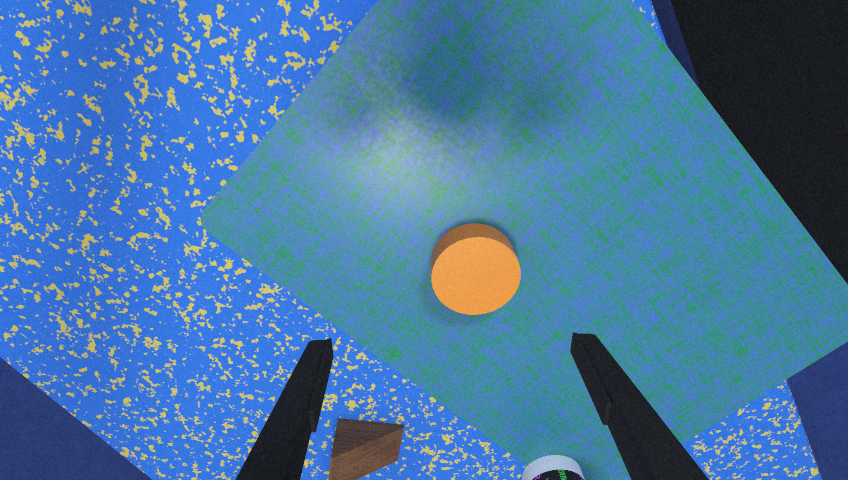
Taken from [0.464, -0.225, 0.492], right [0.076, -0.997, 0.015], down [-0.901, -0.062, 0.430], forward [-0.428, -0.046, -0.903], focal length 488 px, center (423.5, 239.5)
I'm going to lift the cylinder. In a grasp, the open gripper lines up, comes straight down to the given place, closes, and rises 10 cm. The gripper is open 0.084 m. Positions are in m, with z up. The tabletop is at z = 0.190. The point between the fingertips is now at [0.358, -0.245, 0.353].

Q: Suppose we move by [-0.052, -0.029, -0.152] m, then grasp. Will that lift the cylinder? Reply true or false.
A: true

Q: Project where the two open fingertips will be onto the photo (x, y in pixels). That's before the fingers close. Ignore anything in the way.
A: [410, 271] and [533, 268]
